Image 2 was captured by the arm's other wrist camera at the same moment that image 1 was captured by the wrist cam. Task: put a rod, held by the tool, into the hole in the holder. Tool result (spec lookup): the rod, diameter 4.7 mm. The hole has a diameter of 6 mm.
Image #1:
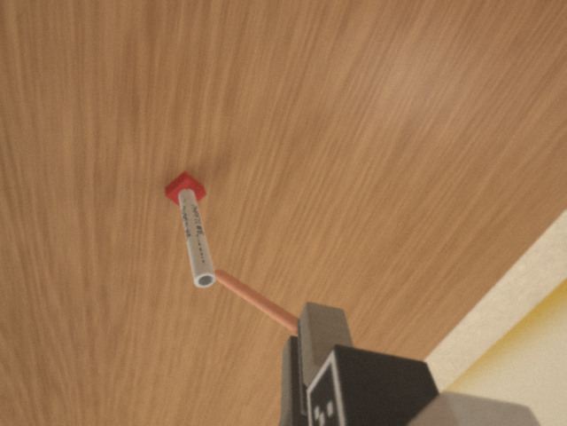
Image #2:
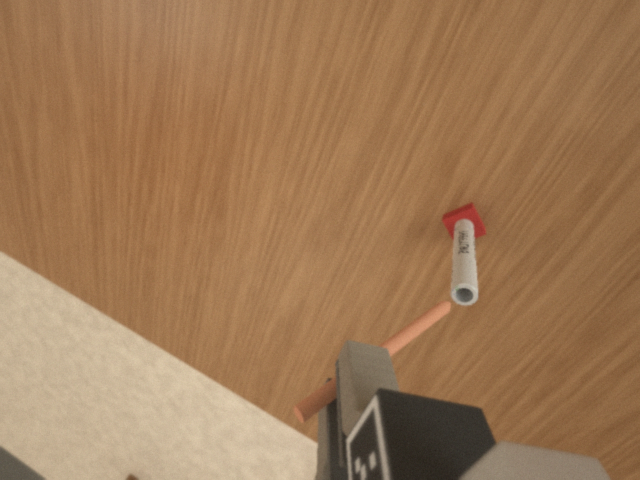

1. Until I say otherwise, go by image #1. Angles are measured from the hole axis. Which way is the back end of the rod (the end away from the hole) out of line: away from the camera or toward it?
Toward it
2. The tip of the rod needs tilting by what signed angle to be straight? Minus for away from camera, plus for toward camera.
+5°
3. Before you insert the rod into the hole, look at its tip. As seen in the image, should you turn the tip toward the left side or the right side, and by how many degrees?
The right side, 31 degrees
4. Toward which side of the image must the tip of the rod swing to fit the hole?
Right
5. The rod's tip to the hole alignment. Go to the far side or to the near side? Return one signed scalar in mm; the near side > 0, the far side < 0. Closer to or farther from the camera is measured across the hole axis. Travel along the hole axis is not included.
-4.4
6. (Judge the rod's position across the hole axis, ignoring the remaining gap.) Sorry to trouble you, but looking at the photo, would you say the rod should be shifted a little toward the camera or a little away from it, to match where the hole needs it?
away
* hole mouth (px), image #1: [205, 280]
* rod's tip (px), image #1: [215, 271]
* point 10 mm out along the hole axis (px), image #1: [209, 299]
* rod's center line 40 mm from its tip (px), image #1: [291, 321]
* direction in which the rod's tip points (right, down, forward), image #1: [-0.78, -0.33, 0.53]
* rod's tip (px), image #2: [448, 303]
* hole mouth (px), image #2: [464, 295]
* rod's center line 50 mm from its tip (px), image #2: [348, 377]
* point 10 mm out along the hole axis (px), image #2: [464, 311]
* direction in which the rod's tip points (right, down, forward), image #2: [0.78, -0.33, 0.53]
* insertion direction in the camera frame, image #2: [0.35, -0.40, 0.85]
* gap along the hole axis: 0.6 mm
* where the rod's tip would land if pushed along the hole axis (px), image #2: [448, 302]
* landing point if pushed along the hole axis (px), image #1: [214, 270]
